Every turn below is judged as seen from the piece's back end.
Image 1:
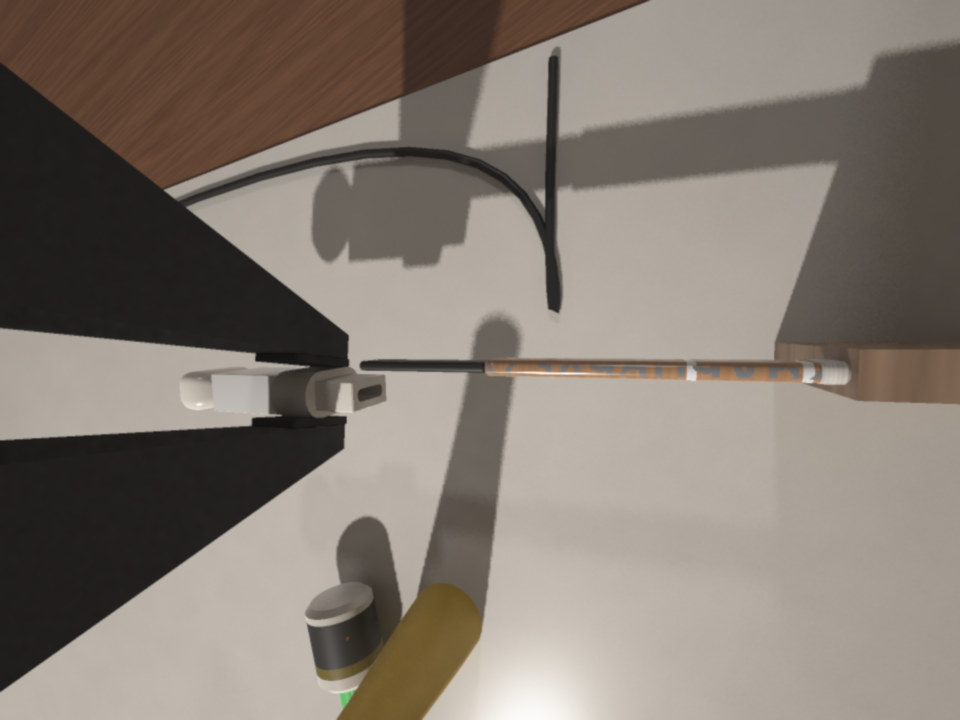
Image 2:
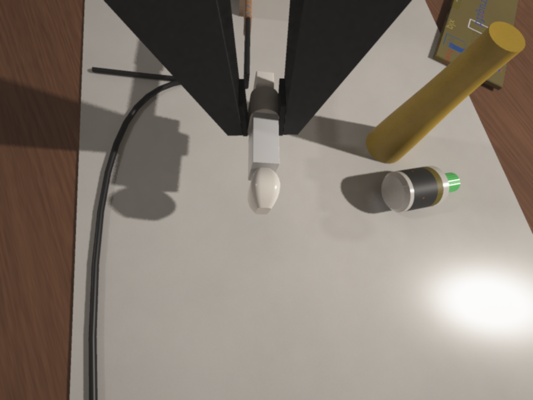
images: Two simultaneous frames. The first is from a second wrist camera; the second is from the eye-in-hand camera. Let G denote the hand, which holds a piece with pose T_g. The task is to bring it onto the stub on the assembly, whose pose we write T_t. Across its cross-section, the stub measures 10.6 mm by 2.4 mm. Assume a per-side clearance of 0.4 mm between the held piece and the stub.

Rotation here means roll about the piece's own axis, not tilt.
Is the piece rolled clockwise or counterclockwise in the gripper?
Clockwise
